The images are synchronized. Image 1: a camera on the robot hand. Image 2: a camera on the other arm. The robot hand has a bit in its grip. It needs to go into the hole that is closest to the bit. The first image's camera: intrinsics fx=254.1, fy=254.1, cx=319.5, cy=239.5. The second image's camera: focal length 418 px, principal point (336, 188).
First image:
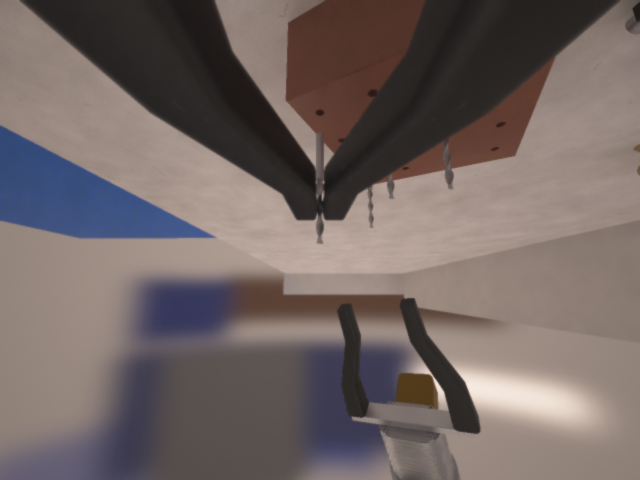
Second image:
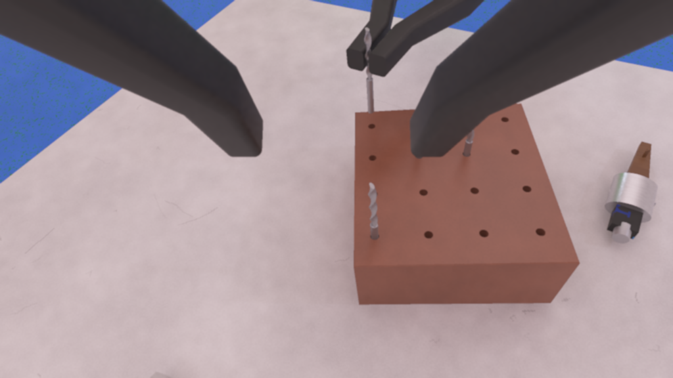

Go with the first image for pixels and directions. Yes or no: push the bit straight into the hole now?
Yes. It's lined up and straight, so slide it straight in.
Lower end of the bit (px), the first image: (320, 134)
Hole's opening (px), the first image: (320, 112)
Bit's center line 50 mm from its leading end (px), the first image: (320, 243)
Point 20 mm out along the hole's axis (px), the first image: (320, 152)
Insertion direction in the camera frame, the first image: [0.00, -0.98, 0.20]
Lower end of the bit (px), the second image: (371, 111)
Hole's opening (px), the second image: (371, 126)
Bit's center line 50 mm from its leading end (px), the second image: (367, 29)
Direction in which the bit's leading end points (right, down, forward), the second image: [0.10, 0.62, 0.78]
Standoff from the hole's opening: 11.1 mm
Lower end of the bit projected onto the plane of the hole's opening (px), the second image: (371, 126)
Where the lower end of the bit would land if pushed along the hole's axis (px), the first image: (320, 112)
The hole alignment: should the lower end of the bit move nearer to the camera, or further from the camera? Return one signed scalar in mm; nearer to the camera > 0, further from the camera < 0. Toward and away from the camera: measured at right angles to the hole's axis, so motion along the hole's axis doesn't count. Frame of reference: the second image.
0.0
